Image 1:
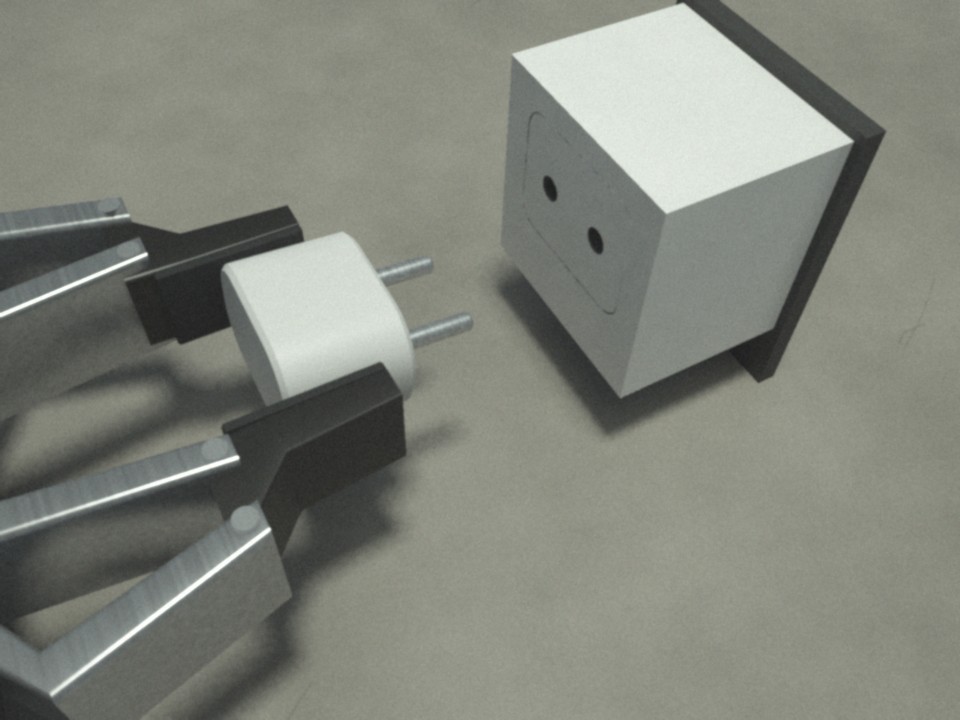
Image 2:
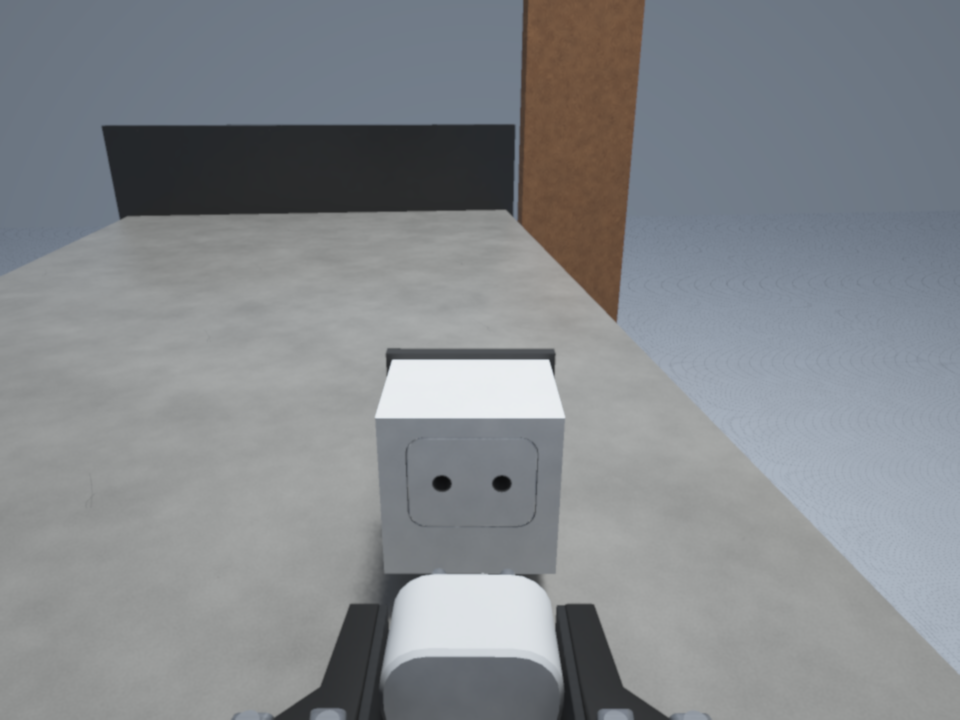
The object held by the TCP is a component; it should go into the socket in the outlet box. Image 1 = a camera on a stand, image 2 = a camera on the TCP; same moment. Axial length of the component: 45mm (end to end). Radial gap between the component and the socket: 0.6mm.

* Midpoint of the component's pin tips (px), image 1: [449, 291]
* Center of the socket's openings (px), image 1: [572, 214]
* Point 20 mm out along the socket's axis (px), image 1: [494, 243]
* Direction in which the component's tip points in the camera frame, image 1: [0.88, -0.31, 0.37]
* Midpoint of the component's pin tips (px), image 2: [473, 574]
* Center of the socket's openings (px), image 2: [471, 483]
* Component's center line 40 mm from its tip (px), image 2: [471, 685]
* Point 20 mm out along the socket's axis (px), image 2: [471, 521]
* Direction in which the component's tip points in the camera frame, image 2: [0.01, -0.30, 0.95]
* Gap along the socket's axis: 31.2 mm
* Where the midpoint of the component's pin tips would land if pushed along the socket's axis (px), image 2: [473, 508]
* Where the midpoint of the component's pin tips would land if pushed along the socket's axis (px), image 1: [568, 245]
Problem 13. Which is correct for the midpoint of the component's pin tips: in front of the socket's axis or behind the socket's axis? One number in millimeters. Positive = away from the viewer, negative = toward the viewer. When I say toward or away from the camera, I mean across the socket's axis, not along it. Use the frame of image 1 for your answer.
6.9
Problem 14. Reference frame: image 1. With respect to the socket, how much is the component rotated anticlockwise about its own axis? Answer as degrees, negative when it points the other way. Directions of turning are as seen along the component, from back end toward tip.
-0.1
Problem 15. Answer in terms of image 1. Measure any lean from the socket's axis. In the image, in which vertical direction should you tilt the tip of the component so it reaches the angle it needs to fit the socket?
Up
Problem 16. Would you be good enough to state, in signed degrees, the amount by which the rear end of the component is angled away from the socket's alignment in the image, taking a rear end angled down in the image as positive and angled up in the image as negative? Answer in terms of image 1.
-3.1°
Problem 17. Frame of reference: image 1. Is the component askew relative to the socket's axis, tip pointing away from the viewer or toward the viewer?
Away
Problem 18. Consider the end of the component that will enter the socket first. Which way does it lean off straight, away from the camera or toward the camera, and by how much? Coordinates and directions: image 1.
Away from the camera, 3.0°
